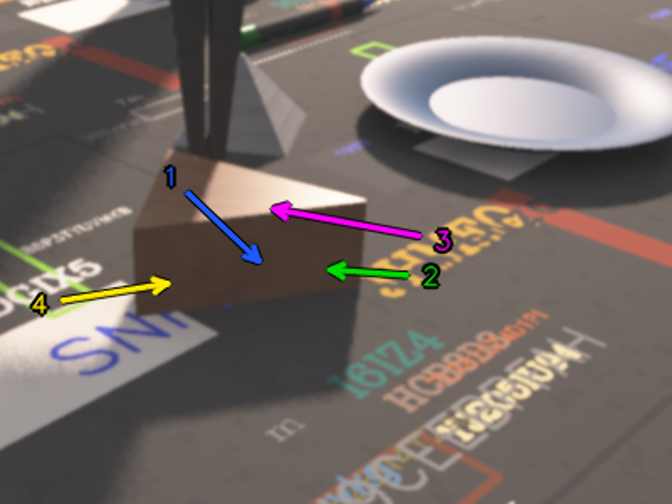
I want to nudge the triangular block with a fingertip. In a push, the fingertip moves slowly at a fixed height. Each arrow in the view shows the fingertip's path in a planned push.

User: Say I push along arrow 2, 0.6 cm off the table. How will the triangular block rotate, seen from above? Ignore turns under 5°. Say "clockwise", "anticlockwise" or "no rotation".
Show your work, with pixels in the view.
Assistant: The push goes from (406, 275) to (330, 269).
In the view, it goes mostly left.
The center of mass is at (222, 234). Projected to the push's height, it's at (222, 260).
The push's line passes through the center of mass.
Pushing left, through the center of mass, slides it with almost no turn.
Answer: no rotation
